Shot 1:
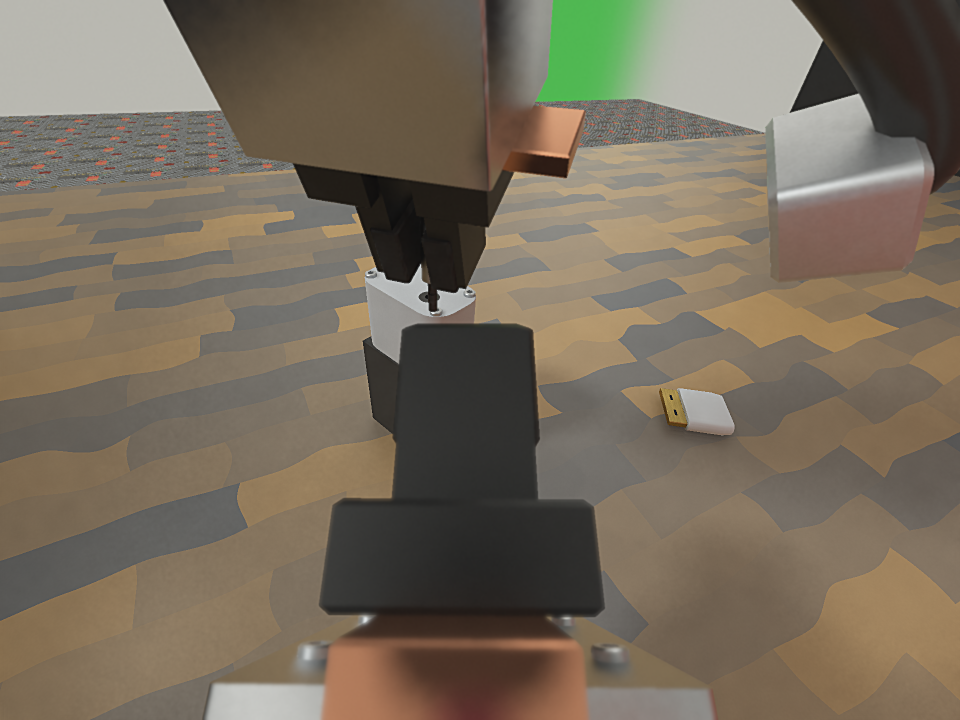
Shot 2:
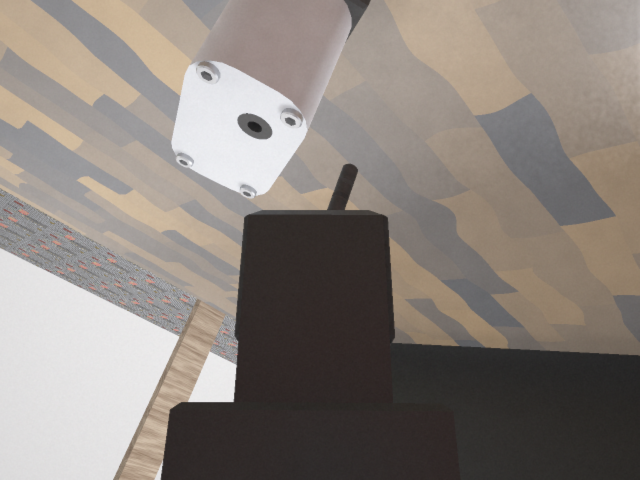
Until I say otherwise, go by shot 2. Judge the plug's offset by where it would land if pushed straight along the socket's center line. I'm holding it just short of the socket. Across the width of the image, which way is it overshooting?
To the right.

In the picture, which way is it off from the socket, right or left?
right

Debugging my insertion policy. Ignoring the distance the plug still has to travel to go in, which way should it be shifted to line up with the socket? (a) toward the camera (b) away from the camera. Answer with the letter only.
b
